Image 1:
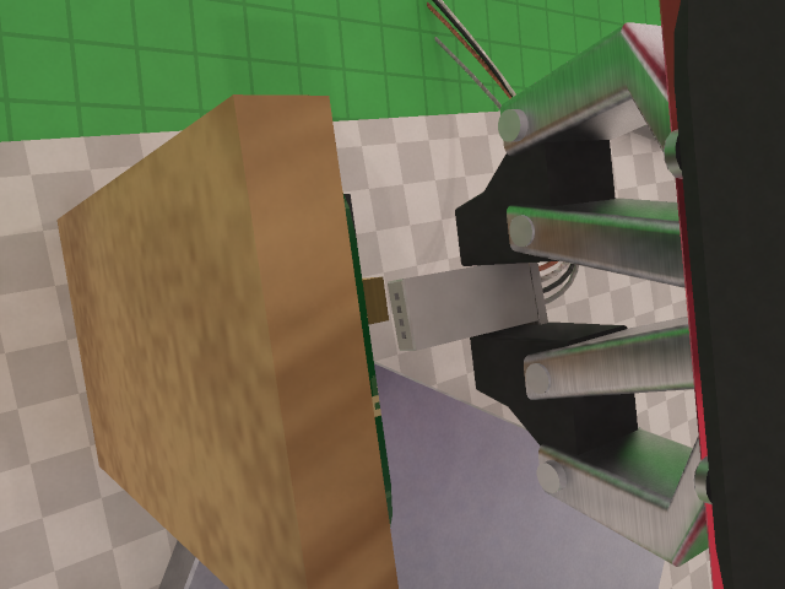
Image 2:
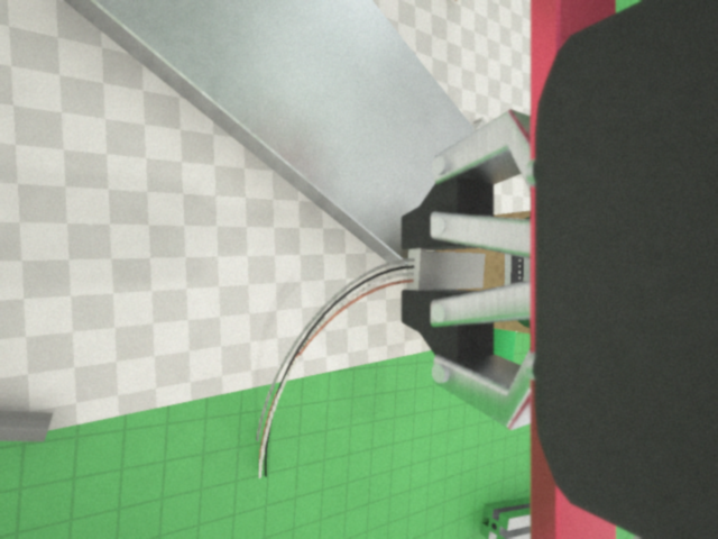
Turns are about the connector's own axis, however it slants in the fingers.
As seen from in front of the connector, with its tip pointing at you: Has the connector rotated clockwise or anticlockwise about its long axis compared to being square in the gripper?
Anticlockwise

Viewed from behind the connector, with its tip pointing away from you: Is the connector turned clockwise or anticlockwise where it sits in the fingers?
Clockwise

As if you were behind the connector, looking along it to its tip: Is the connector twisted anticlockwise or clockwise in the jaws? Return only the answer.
Clockwise

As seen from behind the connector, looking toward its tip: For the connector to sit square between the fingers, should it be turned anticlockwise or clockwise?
Anticlockwise
